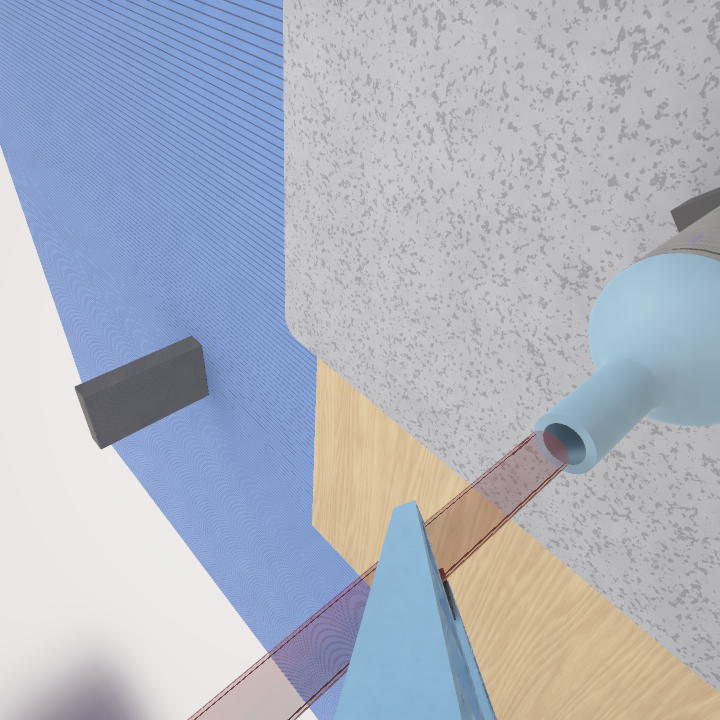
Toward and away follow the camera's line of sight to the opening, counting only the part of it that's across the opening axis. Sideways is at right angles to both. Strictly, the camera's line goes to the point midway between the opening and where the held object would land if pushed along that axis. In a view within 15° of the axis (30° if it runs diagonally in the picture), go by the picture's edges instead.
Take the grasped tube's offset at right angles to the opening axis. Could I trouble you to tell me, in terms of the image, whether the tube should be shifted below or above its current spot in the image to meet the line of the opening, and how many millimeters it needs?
Below, 1 mm
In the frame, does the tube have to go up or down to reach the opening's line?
It has to go down in the frame.
